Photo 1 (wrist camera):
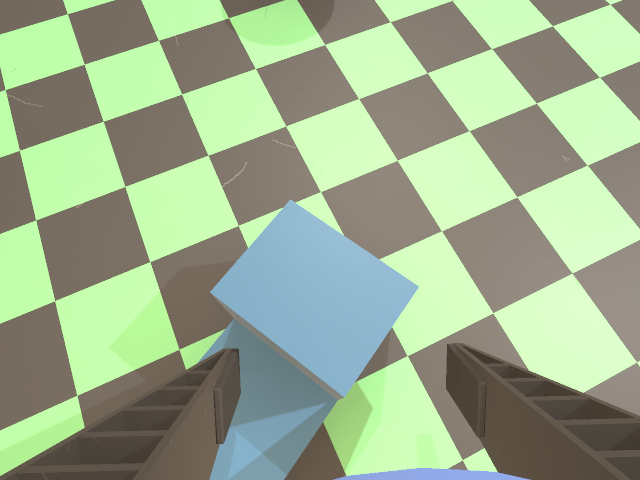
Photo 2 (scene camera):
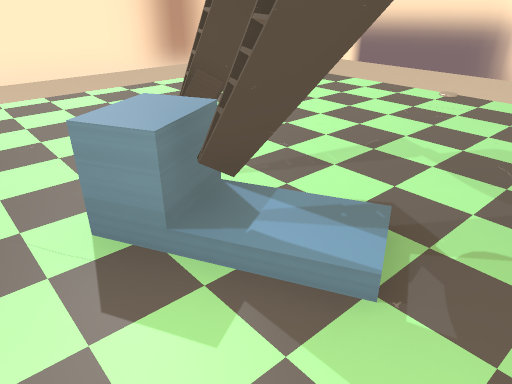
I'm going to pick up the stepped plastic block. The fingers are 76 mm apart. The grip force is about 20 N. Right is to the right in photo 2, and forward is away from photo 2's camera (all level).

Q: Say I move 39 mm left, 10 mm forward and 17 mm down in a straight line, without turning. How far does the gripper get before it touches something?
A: About 10 mm
